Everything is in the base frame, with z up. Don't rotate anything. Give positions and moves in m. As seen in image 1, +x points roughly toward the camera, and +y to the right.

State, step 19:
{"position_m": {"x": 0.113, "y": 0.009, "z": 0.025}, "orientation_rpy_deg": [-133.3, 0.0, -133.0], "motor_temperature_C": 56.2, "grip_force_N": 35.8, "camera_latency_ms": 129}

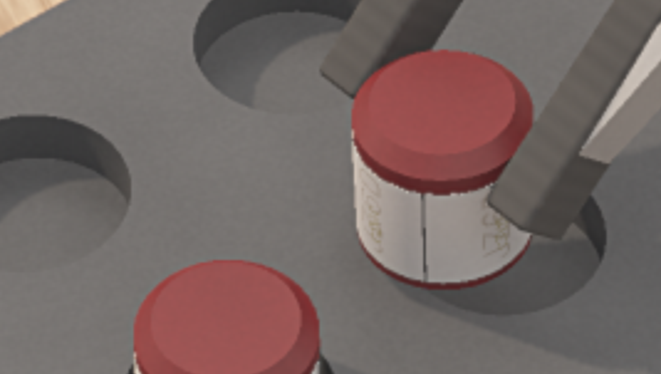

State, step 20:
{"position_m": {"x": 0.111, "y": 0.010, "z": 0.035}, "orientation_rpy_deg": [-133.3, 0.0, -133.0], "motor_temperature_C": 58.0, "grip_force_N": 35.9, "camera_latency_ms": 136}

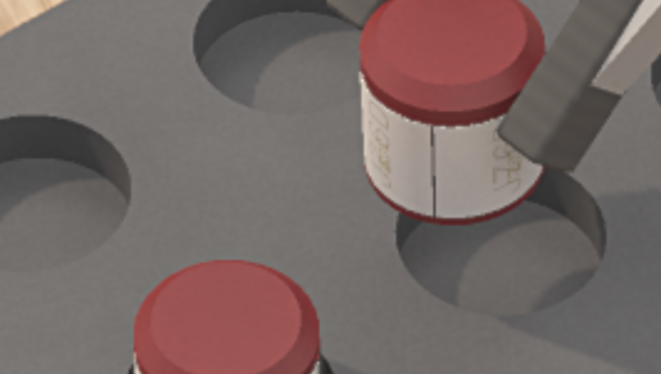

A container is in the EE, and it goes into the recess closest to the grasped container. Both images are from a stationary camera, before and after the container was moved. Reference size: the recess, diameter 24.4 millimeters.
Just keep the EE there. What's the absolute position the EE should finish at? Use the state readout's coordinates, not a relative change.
{"x": 0.111, "y": 0.010, "z": 0.035}
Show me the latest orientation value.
[-133.3, 0.0, -133.0]
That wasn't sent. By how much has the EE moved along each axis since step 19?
{"x": -0.002, "y": 0.001, "z": 0.010}
